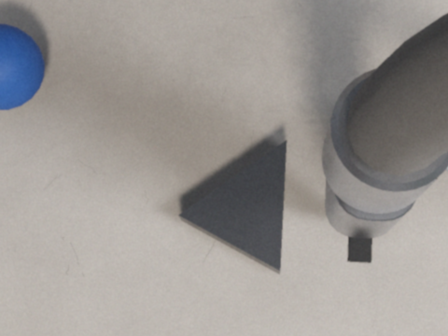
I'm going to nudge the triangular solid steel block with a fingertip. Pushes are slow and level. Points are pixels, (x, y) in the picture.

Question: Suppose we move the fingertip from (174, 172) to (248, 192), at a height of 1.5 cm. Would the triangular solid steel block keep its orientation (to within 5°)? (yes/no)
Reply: no
